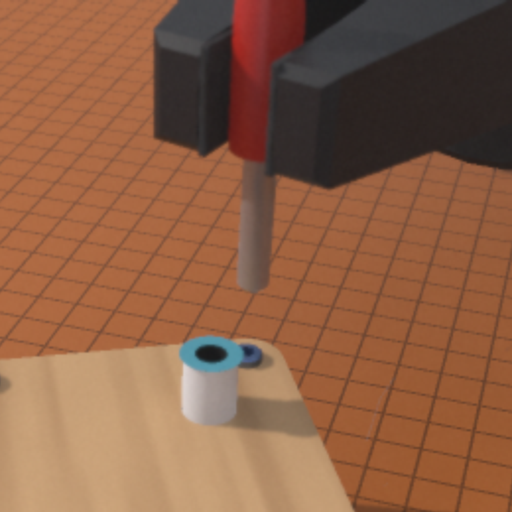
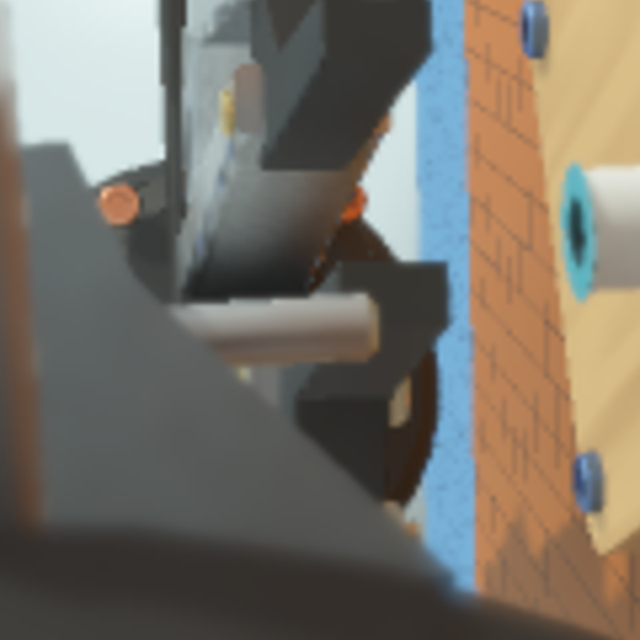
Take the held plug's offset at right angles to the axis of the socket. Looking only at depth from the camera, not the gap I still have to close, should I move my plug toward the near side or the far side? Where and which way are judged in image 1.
Toward the far side.
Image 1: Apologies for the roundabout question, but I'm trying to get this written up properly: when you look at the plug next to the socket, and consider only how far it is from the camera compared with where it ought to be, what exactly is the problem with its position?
It's too close to the camera
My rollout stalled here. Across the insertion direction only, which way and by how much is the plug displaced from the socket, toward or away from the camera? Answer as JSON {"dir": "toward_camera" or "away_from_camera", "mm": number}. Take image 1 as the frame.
{"dir": "toward_camera", "mm": 3}
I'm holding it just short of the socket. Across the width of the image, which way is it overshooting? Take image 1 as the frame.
To the right.
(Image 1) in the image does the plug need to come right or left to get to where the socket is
left
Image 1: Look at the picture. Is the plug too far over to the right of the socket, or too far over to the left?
right
